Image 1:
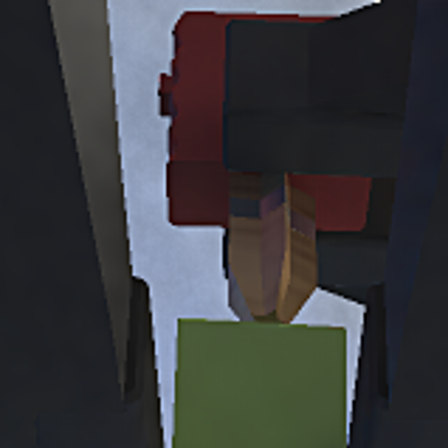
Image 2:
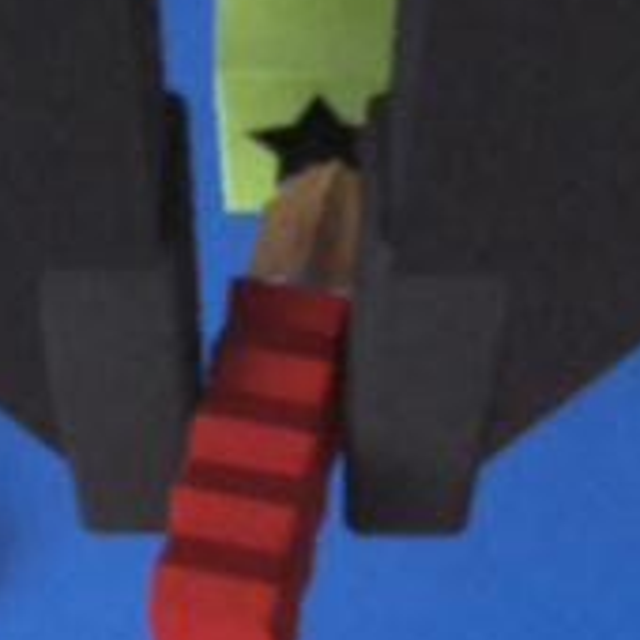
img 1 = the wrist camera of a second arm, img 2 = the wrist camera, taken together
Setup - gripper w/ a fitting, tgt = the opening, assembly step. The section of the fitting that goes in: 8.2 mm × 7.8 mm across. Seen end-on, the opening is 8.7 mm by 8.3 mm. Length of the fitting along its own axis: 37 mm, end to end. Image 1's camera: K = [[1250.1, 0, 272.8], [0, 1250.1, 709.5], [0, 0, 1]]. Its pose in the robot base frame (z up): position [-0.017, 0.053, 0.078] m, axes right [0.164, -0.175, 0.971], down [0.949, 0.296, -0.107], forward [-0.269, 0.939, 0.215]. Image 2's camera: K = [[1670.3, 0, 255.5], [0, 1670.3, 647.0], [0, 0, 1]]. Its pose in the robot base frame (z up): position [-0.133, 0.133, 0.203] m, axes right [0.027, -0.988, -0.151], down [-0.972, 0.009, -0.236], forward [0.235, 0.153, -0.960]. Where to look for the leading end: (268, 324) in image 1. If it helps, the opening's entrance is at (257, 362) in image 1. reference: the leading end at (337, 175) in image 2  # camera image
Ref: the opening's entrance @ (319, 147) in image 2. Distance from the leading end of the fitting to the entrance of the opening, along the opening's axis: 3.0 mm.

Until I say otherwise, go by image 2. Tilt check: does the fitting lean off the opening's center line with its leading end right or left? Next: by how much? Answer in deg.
right, 11.6°

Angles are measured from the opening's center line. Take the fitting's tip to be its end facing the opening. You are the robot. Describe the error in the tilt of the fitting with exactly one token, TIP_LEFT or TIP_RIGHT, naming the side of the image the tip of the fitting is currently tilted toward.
TIP_RIGHT

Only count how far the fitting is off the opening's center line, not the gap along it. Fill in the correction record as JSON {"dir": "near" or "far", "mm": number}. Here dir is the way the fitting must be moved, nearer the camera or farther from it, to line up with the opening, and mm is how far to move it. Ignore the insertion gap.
{"dir": "far", "mm": 0.8}

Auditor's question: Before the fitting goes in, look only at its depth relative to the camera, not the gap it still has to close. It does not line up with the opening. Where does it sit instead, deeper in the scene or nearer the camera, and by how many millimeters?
Nearer the camera, 0.8 mm

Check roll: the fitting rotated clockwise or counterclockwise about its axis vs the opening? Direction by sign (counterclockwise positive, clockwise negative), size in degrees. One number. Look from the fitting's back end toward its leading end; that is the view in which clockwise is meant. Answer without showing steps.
-2.1

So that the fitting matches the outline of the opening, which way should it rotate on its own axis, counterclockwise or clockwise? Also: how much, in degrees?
counterclockwise, 2.1°
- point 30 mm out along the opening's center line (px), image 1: (264, 73)
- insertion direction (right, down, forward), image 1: [-0.02, 0.96, -0.26]
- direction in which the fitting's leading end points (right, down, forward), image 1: [0.00, 0.89, -0.45]
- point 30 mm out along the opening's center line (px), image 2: (320, 546)
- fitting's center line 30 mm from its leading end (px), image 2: (237, 579)
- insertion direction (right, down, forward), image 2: [0.01, -0.91, 0.41]
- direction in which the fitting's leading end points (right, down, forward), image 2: [0.21, -0.90, 0.38]
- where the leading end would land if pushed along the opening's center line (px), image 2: (336, 139)
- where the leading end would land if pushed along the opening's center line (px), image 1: (267, 355)
